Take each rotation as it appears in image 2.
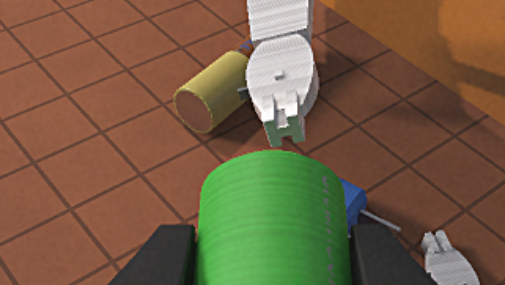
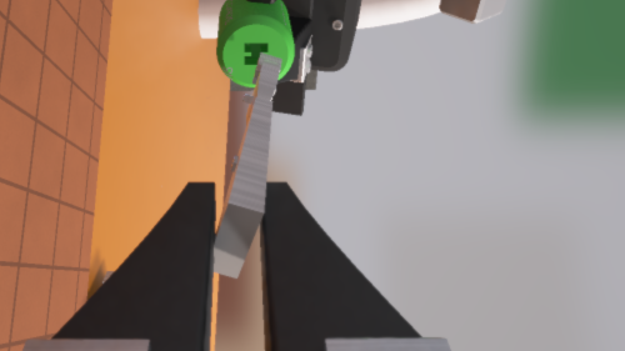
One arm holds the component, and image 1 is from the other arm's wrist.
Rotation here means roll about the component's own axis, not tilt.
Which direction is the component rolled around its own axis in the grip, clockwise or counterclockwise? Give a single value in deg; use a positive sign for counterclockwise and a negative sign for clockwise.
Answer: -14.5
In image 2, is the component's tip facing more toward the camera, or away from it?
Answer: away
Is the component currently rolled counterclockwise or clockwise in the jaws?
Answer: clockwise
